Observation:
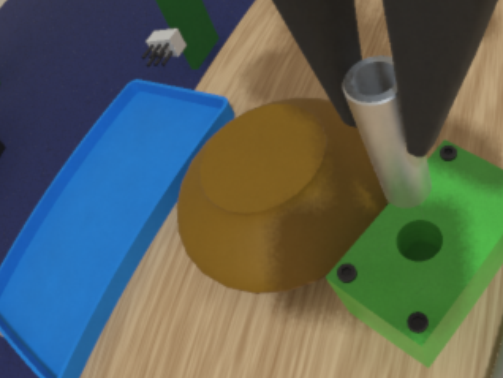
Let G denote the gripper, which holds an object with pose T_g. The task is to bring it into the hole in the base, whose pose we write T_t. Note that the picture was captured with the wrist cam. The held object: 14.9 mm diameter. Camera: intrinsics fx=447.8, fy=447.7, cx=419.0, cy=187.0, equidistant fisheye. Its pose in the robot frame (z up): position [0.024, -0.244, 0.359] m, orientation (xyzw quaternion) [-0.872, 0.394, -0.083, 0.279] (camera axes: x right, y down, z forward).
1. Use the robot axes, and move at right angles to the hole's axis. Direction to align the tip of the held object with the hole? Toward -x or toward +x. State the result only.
-x
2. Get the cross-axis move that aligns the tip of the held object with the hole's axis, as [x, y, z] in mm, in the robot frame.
[-3.7, -6.1, 0.0]
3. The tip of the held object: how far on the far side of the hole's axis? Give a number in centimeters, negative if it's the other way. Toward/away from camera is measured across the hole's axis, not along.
0.7
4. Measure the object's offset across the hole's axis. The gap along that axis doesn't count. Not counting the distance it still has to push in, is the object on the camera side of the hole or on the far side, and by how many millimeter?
On the far side, 7 mm.
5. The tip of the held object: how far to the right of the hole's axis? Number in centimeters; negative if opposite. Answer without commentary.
-0.1
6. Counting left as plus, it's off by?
1 mm
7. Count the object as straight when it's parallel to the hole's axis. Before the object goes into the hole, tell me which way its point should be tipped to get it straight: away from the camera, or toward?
Toward
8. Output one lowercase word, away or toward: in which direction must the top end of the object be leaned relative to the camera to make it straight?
away
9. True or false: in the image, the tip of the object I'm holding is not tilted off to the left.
True
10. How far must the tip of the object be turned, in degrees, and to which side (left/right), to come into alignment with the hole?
3 degrees, left
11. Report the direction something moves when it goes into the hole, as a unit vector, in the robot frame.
[0.00, 0.00, -1.00]
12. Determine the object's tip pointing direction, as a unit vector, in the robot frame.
[0.09, 0.02, -1.00]
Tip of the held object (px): [407, 186]
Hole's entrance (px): [419, 240]
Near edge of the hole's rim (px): [423, 261]
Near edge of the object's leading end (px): [411, 207]
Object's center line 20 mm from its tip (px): [396, 150]
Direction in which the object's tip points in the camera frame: [0.12, 0.48, 0.87]
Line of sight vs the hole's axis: 27°
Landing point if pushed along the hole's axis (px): [413, 223]
